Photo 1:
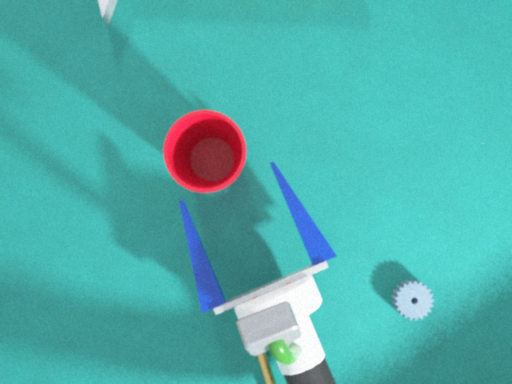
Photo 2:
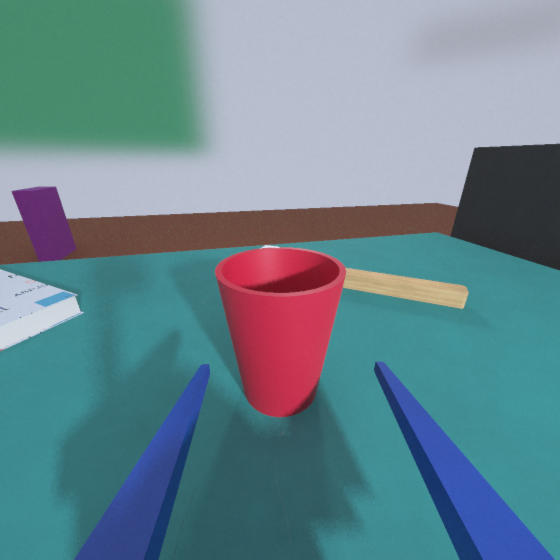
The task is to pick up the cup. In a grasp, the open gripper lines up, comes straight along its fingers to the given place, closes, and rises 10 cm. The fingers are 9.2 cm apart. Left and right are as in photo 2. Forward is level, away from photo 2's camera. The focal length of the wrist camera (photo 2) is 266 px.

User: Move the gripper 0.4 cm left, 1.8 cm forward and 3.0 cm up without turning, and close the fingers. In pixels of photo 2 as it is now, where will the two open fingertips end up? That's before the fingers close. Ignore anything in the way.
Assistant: [204, 305] and [364, 303]

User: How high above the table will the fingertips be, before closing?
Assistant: 7.4 cm

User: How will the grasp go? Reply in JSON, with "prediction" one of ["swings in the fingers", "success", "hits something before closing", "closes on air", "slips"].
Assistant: {"prediction": "success"}
